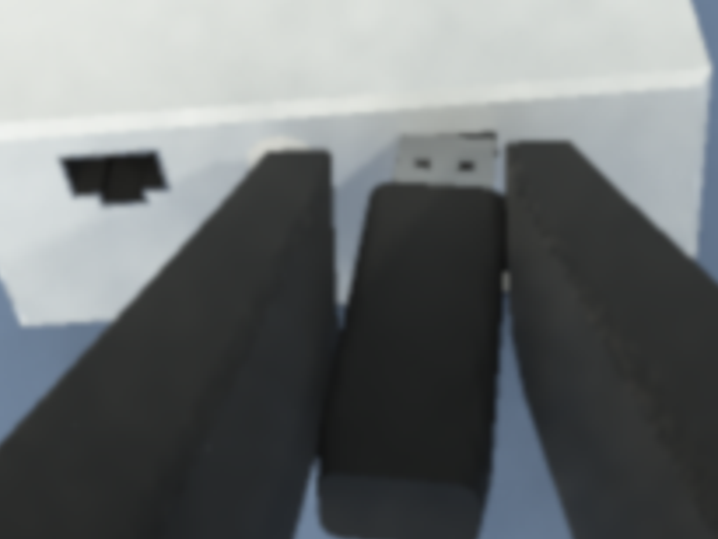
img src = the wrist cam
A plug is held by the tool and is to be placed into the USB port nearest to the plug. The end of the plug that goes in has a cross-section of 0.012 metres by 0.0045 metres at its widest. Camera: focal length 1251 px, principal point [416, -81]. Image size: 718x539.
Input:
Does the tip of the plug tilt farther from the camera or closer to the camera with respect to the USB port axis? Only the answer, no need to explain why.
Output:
Farther
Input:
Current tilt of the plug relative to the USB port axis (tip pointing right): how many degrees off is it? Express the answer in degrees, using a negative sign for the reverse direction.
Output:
8
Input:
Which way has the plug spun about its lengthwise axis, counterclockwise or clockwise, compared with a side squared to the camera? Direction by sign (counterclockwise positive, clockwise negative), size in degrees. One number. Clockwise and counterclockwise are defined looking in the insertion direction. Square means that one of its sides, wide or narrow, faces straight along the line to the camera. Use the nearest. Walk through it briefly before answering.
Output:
Across its tip, its midline runs from [401, 146] to [496, 151]
Square to the camera, that would run from [401, 142] to [496, 156]
So it's rolled about 7° counterclockwise
Answer: 7
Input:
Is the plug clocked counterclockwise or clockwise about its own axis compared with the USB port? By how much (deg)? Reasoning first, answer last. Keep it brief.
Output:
Across its tip, its midline runs from [401, 146] to [496, 151]
Matched to the USB port, that would run from [401, 148] to [496, 149]
So it's rolled about 3° clockwise
Answer: Clockwise, 3 deg
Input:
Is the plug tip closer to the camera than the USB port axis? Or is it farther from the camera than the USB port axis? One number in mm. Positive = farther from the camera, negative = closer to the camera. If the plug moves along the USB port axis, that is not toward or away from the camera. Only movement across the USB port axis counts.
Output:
-1.1
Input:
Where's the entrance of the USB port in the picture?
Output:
[449, 148]
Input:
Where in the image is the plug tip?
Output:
[448, 149]
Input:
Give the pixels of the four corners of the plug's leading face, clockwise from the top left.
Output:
[401, 132], [496, 137], [496, 165], [402, 160]
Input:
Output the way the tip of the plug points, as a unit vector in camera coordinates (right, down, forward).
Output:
[0.11, -0.49, 0.86]
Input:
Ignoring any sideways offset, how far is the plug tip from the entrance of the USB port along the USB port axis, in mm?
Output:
1.2 mm
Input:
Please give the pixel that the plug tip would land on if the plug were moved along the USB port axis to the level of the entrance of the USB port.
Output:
[448, 142]
